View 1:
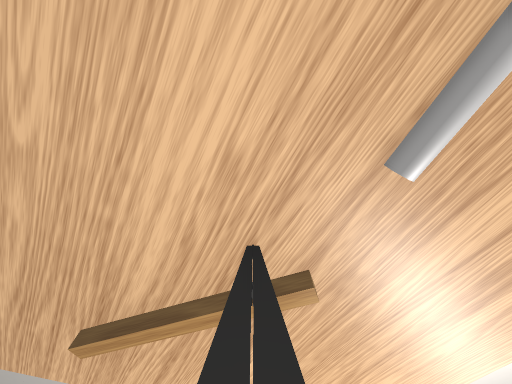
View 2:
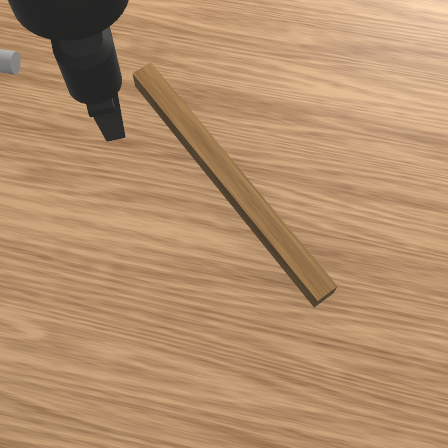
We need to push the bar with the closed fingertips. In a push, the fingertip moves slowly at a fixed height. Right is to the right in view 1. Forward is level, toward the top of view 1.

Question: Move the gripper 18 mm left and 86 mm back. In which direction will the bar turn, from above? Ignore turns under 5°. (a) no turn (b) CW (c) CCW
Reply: b
